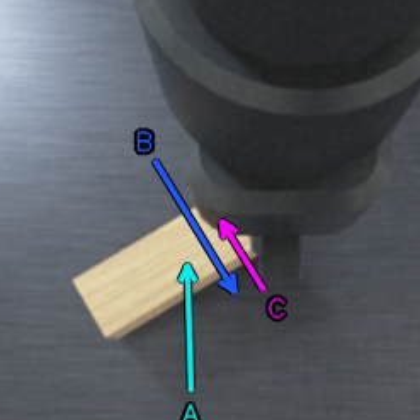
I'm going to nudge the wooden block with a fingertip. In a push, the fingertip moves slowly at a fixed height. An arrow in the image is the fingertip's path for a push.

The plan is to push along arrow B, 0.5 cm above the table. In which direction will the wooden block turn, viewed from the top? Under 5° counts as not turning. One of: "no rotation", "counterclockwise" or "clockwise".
clockwise
